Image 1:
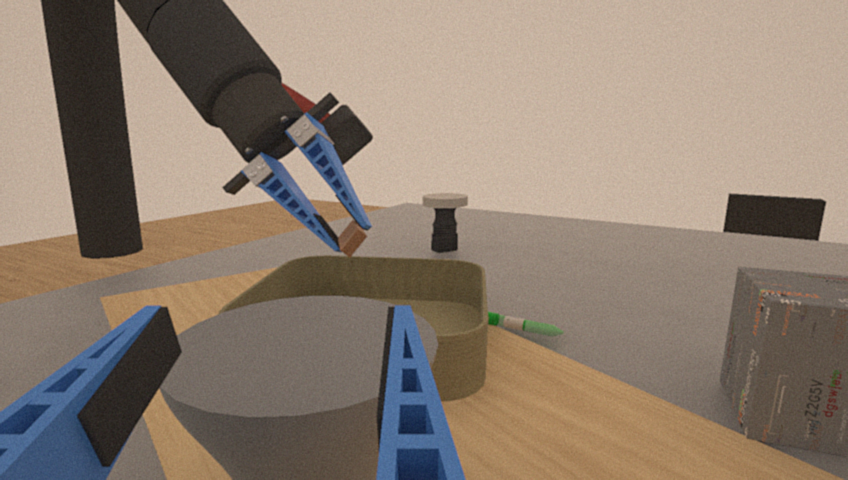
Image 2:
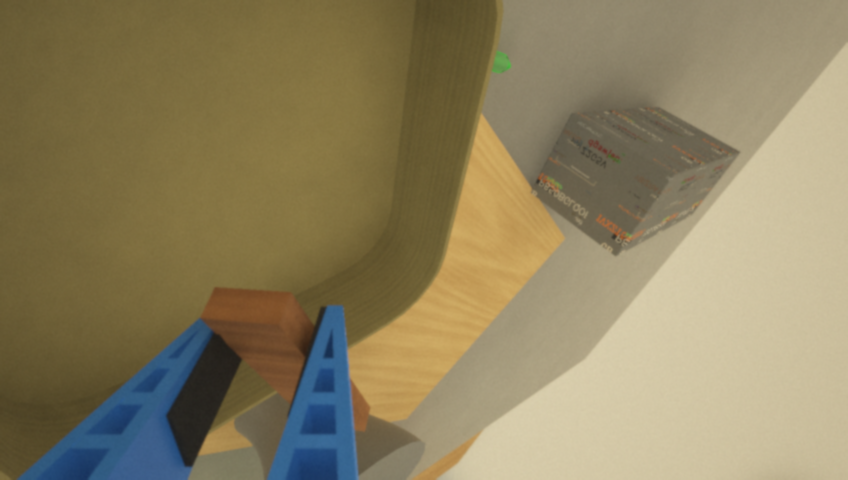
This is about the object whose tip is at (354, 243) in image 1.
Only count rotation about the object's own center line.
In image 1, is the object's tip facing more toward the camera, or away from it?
Toward
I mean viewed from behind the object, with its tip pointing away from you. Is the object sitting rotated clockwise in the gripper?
Yes
